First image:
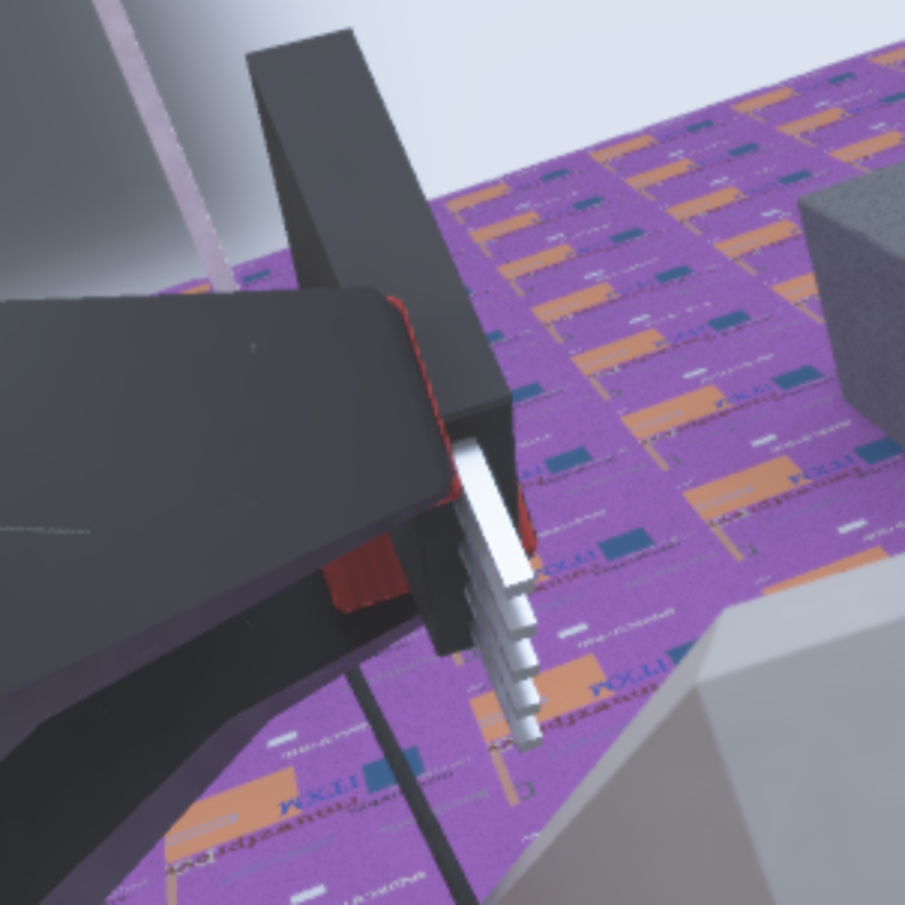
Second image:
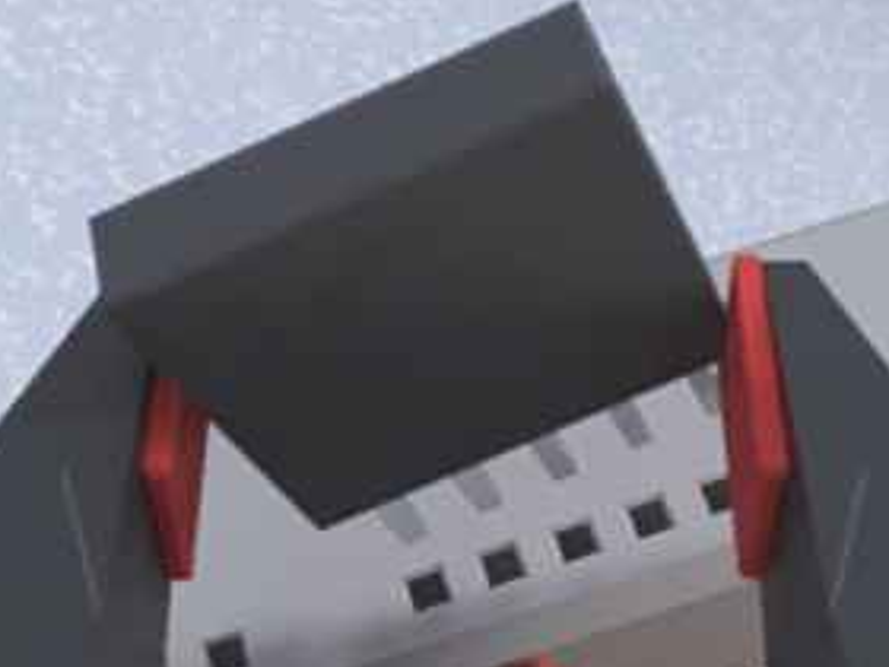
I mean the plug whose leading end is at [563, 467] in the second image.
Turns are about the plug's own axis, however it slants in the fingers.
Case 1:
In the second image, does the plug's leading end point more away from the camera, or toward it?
away
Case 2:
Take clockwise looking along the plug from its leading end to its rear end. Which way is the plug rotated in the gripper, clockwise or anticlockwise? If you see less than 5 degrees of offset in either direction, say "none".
clockwise
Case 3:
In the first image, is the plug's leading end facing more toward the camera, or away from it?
toward
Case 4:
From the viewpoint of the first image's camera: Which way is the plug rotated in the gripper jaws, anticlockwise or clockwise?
clockwise
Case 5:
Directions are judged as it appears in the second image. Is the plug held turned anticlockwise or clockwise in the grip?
anticlockwise
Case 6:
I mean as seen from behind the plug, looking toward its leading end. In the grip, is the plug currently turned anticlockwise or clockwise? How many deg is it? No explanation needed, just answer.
anticlockwise, 15 degrees
